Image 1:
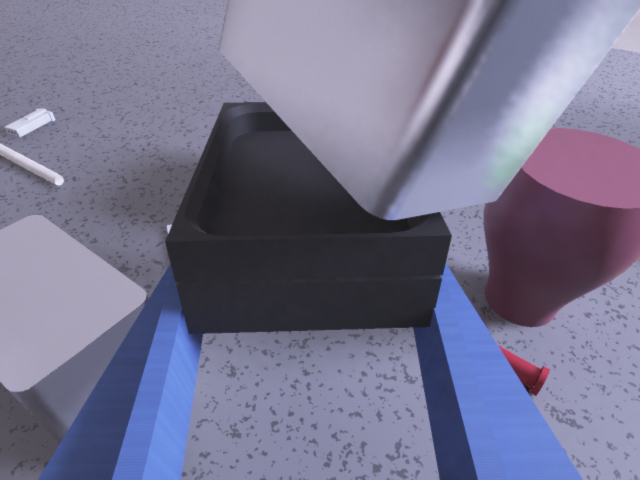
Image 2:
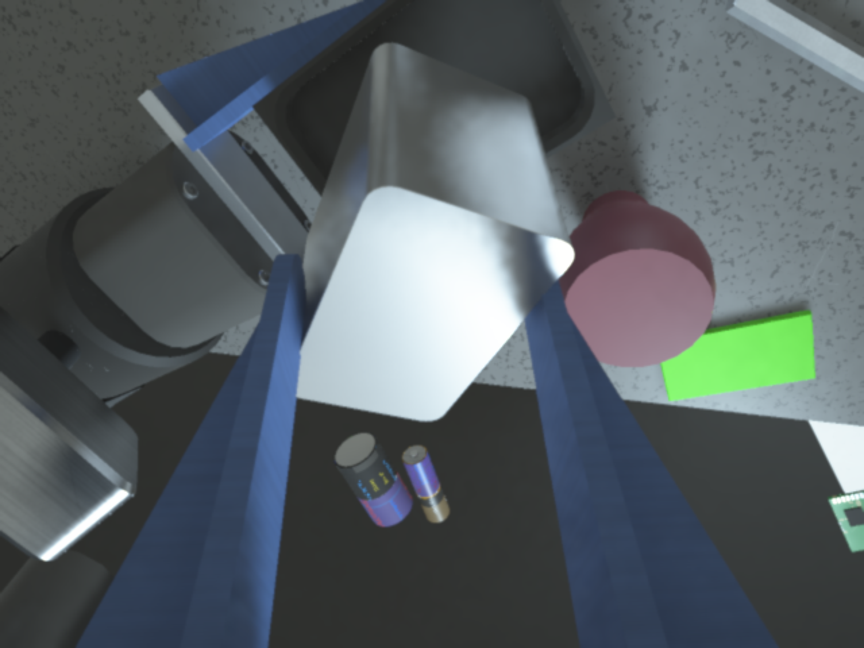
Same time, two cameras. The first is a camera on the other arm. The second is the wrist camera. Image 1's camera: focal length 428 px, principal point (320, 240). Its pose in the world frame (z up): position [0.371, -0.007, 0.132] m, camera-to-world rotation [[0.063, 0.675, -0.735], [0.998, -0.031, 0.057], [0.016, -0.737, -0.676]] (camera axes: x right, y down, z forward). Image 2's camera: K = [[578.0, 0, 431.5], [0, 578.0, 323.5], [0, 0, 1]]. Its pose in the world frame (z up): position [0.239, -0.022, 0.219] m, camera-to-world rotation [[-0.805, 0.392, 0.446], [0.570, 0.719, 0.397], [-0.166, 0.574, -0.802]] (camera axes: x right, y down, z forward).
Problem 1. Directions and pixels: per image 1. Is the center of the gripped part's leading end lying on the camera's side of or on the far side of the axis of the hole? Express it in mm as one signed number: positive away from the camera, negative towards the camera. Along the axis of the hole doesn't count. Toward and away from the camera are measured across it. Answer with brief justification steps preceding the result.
Image 1: leading end at (351, 117), hole at (306, 150)
Image 2: leading end at (408, 183), hole at (430, 111)
Let g be the gap along the axis, d the offset away from image 1's camera, and s the offset to the right in image 1
s ≈ 9.8 mm
In image 1 it looks 6.4 mm out along the axis: 0.91 g + 0.41 d - 0.02 s = 6.4
In image 2 it looks 16.6 mm out along the axis: 0.21 g - 0.76 d + 0.62 s = 16.6
Solving: g = 12.0 mm, d = -10.5 mm
Final answer: -10.5

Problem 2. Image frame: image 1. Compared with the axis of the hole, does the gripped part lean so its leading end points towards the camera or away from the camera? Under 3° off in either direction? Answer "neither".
away

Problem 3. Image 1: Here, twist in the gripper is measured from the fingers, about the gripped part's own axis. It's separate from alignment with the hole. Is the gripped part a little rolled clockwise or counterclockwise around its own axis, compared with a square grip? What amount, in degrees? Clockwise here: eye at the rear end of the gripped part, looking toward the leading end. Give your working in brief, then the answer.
Across its leading end, its midline runs from (281, 52) to (450, 210)
Square in the fingers, that would run from (243, 51) to (477, 195)
So it's rolled about 23° clockwise
Final answer: 23° clockwise

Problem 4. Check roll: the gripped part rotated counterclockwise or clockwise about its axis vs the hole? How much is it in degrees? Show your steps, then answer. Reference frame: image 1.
Across its leading end, its midline runs from (281, 52) to (450, 210)
Matched to the hole, that would run from (341, 67) to (367, 202)
So it's rolled about 33° counterclockwise
Final answer: 33° counterclockwise

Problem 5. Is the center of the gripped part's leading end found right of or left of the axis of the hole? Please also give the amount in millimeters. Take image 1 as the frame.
9.8 mm right

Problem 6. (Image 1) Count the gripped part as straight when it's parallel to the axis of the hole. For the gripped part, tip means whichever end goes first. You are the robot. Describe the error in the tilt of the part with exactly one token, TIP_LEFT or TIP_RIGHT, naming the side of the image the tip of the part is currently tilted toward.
TIP_LEFT
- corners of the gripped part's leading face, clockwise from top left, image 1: (212, 43), (338, 60), (504, 200), (376, 223)
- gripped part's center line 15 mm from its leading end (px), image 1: (382, 44)
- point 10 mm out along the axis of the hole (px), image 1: (305, 109)
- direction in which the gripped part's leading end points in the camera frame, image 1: [-0.33, 0.72, 0.61]
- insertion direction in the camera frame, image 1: [0.00, 0.81, 0.59]
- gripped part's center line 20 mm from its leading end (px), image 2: (410, 240)
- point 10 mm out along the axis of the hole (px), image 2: (427, 121)
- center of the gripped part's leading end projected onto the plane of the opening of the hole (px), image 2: (413, 168)
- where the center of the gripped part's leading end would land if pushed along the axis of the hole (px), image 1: (348, 171)

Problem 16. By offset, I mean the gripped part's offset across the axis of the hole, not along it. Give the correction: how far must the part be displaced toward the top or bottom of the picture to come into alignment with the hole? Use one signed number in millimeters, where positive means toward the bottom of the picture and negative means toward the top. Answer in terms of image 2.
-13.8 mm

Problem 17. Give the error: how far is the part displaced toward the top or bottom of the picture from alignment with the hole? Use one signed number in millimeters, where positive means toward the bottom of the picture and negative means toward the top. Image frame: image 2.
+13.8 mm
